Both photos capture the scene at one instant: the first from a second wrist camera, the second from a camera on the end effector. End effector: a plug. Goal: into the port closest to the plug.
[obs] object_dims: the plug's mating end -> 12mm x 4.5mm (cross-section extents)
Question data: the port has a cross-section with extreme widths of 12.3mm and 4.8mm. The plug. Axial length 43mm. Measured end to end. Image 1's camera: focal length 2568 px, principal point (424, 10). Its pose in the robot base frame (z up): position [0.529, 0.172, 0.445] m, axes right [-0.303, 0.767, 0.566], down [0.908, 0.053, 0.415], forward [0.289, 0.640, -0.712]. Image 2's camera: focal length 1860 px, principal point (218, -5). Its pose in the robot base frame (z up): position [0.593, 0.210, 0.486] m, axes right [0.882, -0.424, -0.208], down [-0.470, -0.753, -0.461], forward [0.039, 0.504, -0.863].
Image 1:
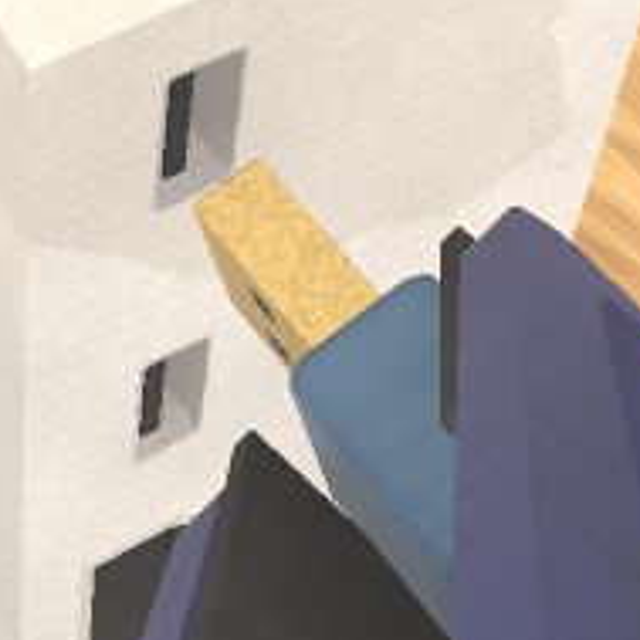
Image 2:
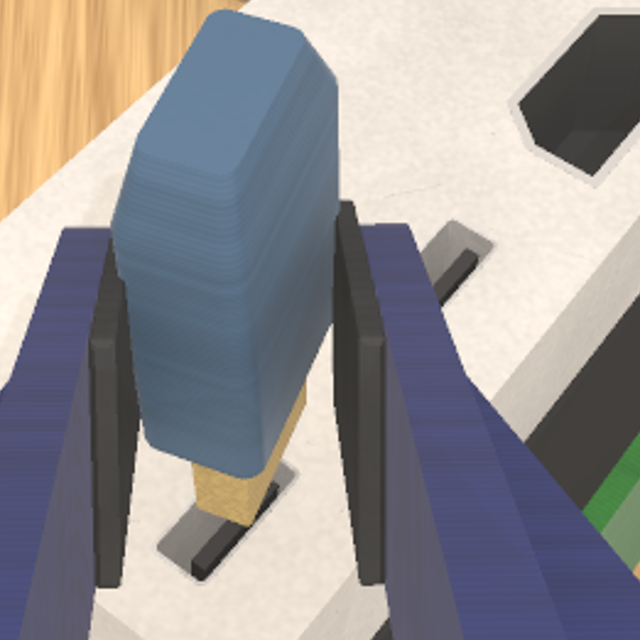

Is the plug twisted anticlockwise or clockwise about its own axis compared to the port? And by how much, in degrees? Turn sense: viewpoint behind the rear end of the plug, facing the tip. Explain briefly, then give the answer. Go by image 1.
Across its tip, its midline runs from (210, 255) to (276, 206)
Matched to the port, that would run from (209, 249) to (277, 212)
So it's rolled about 15° anticlockwise
Final answer: Anticlockwise, 15°
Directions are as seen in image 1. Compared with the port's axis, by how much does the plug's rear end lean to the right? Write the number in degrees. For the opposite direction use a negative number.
4
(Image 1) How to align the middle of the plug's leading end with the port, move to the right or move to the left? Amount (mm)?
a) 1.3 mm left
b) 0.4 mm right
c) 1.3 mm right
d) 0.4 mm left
c
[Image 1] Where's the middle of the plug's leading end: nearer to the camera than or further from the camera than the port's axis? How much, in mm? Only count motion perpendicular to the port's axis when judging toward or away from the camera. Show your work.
Image 1: tip at (243, 230), port at (200, 130)
Image 2: tip at (253, 453), port at (227, 510)
Let g be the gap along the axis, d the offset away from image 1's camera, and s the offset to the right in image 1
s ≈ -1.3 mm
In image 1 it looks 5.8 mm out along the axis: 0.88 g + 0.47 d = 5.8
In image 2 it looks 4.3 mm out along the axis: 0.5 g + 0.84 d + 0.19 s = 4.3
Solving: g = 5.4 mm, d = 2.2 mm
Final answer: Further, 2.2 mm
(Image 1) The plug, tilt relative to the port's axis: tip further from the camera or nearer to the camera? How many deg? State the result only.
Further, 2°
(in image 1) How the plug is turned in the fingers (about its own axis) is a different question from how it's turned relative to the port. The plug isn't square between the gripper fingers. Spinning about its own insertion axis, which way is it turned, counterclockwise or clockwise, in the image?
clockwise
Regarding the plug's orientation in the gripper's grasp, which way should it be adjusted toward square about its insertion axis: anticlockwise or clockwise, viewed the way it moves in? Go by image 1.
Anticlockwise
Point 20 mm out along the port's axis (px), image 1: (402, 408)
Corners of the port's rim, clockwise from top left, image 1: (168, 80), (246, 45), (230, 175), (157, 210)
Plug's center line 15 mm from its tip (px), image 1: (410, 425)
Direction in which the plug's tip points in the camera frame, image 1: [-0.61, -0.63, 0.48]
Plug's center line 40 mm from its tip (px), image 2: (224, 115)
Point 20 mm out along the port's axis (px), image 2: (234, 365)
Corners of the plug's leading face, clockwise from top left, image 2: (256, 382), (308, 400), (250, 529), (195, 509)
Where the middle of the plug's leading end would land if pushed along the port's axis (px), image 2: (250, 490)
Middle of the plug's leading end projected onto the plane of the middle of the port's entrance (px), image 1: (192, 159)
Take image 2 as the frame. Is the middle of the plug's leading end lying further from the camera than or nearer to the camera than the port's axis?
Further
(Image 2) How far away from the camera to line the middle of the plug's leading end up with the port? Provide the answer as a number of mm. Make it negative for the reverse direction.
-1.9
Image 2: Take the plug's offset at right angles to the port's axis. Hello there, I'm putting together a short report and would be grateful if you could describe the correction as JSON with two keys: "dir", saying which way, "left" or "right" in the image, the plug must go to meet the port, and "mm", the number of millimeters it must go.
{"dir": "left", "mm": 1.8}
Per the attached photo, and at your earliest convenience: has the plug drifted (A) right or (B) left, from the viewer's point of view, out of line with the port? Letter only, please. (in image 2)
A
